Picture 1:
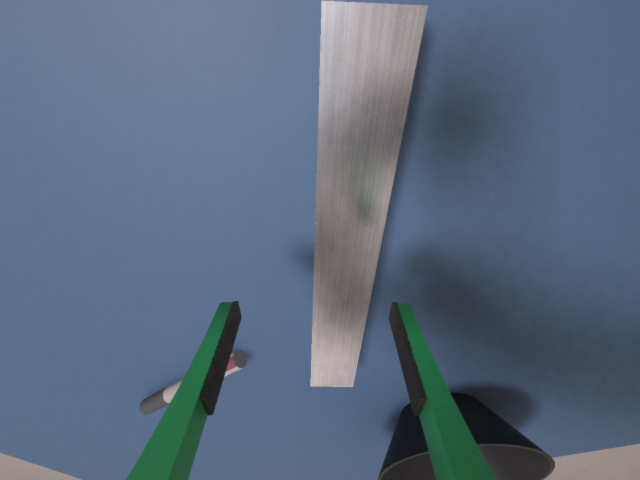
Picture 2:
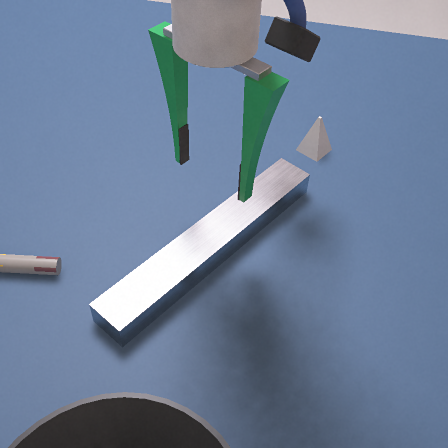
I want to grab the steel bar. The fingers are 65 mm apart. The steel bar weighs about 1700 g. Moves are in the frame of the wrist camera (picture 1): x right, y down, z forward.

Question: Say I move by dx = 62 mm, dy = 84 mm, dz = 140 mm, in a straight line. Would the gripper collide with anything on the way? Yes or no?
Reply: Yes

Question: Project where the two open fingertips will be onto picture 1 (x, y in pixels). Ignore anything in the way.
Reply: [349, 360] and [417, 360]

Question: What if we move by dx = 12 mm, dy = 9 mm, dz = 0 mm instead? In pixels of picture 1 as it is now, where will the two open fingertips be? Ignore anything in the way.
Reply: [268, 330] and [417, 331]

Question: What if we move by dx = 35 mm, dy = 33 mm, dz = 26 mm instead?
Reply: [320, 358] and [442, 359]
